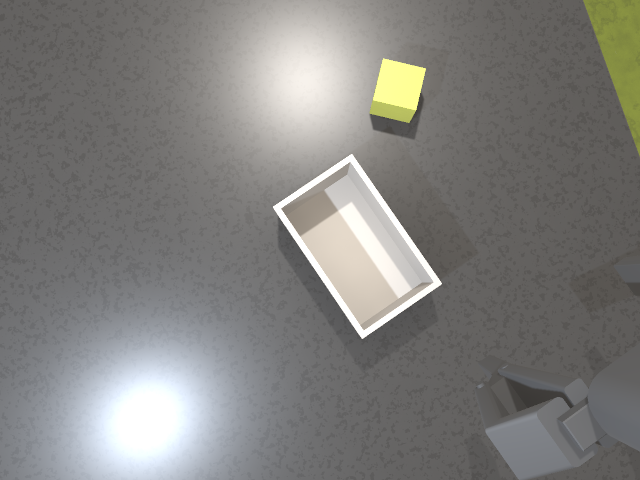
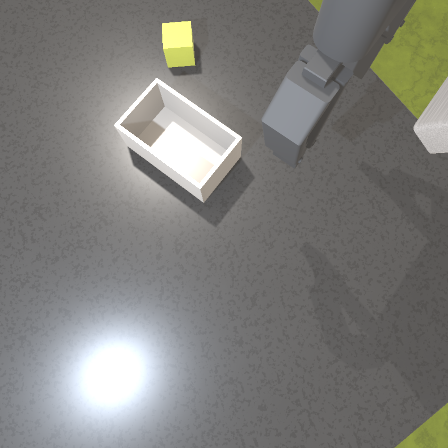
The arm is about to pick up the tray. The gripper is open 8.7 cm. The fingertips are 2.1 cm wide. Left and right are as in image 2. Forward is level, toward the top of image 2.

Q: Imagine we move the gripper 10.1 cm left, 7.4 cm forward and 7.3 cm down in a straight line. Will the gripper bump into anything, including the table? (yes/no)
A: no
